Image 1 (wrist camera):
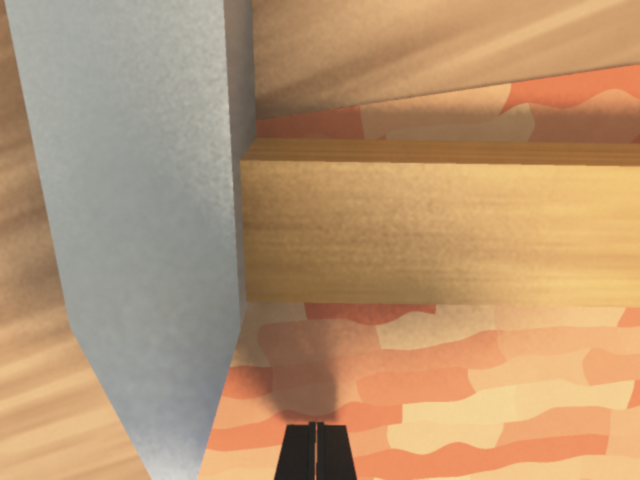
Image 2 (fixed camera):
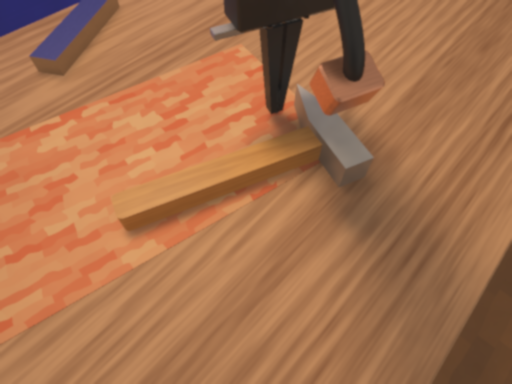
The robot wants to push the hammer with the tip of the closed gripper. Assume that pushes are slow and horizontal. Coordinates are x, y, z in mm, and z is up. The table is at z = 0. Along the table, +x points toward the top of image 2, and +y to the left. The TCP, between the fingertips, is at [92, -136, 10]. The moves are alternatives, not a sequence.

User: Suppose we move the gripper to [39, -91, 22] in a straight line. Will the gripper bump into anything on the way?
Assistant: No

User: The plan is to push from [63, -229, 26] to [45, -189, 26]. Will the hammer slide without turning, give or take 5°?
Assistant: Yes.

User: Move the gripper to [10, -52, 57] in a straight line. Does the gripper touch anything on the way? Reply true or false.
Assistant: false

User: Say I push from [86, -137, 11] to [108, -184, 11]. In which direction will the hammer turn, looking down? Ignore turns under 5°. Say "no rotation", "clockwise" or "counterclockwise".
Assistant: clockwise

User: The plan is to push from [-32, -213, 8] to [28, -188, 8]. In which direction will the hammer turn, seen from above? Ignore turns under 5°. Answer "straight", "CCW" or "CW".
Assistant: straight
